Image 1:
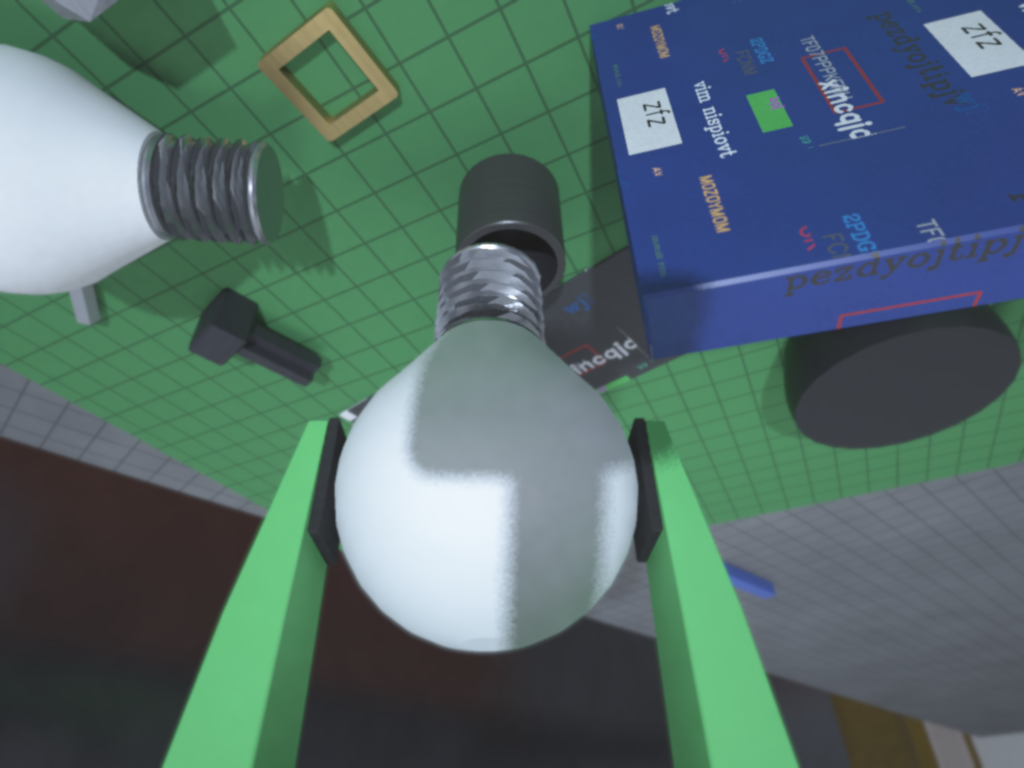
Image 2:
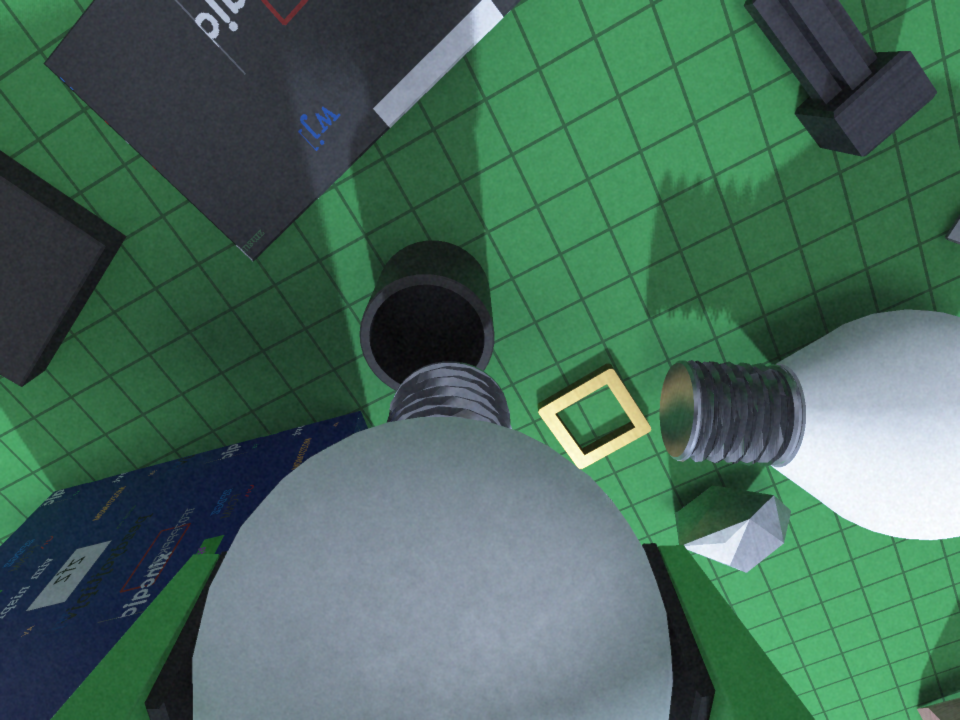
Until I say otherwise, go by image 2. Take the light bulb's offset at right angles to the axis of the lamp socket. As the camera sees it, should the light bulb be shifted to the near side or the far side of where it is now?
the near side

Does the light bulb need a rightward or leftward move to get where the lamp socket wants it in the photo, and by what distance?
Leftward, 6.6 mm

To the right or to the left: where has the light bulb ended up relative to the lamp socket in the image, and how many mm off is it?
To the right, 6.6 mm
